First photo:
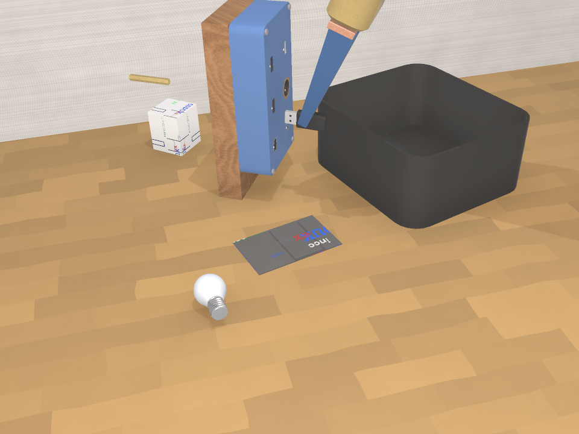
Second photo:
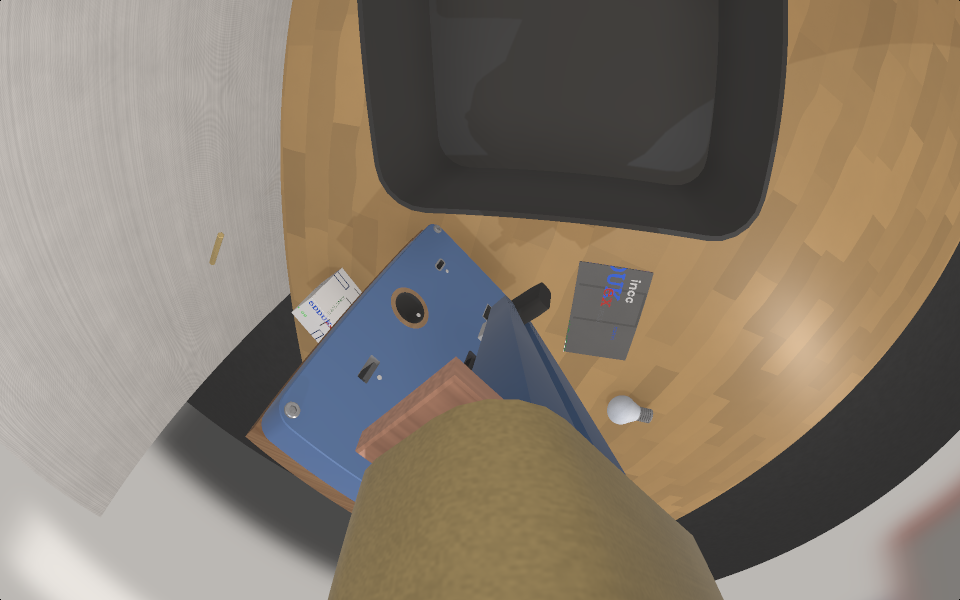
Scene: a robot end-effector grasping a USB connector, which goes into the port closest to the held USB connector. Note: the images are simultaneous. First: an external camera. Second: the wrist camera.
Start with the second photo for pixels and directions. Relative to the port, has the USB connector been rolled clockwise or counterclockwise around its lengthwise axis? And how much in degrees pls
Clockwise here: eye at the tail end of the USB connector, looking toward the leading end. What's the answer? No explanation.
0°
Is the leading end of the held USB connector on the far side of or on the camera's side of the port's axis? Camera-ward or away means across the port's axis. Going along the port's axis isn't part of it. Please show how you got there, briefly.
The second photo: leading end at (482,333), port at (470,363)
The first photo: leading end at (285,116), port at (273,105)
Let g be the gap along the axis, d the offset away from the second photo's camera, and s the offset downward in the second photo
s ≈ -10.1 mm
In the second photo it looks 12.7 mm out along the axis: 0.76 g + 0.65 d + 0.02 s = 12.7
In the first photo it looks 8.7 mm across the axis (down is positive): 1.0 d - 0.01 s = 8.7
Solving: g = 9.6 mm, d = 8.6 mm
Answer: Far side
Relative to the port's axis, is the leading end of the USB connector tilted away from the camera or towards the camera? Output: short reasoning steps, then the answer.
If it were straight, the USB connector would be seen about 54° from end-on
It's seen about 56° from end-on
Its tail end leans 56 - 54 = 2° away from the camera, so its leading end points towards the camera
Answer: Towards
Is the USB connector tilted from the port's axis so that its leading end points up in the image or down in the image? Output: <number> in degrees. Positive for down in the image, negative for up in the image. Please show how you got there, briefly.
Leading end at (482,333)
30 mm back along its center line: (528,305)
If it were straight, that would be at (528,307)
The difference has a component of 1.3 px up in the image
At about 2.15 px/mm, that's 1.3 / 2.15 = 0.6 mm
Its tail end leans asin(0.6 / 30) = 1° that way, so its leading end points down in the image
Answer: +1
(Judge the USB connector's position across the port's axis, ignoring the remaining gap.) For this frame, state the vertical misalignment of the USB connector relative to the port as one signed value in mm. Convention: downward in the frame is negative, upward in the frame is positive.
+10.1 mm
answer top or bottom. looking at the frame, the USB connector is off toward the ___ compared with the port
top
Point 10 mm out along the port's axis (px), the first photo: (283,107)
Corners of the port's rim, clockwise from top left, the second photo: (470,351), (476,357), (470,375), (462,368)
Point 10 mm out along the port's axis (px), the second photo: (483,356)
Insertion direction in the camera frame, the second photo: [-0.69, 0.46, 0.56]
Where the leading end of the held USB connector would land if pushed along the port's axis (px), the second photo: (470,340)
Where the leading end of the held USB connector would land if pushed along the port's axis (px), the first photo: (275,115)
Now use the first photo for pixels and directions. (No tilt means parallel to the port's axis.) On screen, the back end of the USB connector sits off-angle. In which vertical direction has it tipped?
Down
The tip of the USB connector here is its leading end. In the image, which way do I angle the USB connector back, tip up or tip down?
Tip down
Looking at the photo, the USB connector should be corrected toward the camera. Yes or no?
Yes
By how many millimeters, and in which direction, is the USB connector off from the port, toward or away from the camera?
10.1 mm away from the camera
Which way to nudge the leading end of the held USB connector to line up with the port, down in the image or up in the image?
Up
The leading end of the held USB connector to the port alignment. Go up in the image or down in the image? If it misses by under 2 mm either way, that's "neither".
Up
